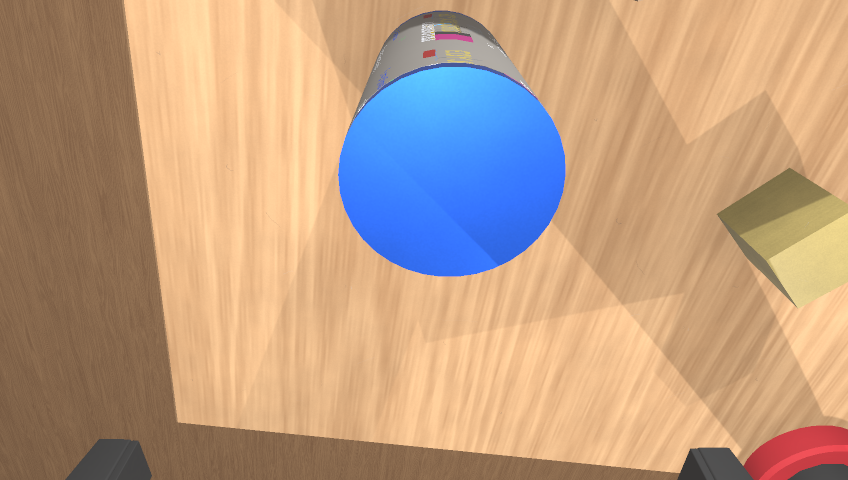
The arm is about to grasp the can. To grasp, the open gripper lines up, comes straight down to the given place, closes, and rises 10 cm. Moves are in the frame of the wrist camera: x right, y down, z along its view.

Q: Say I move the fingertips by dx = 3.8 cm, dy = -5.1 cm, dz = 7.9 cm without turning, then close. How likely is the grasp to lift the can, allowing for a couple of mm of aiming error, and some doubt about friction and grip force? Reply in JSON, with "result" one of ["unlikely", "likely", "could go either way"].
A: {"result": "unlikely"}
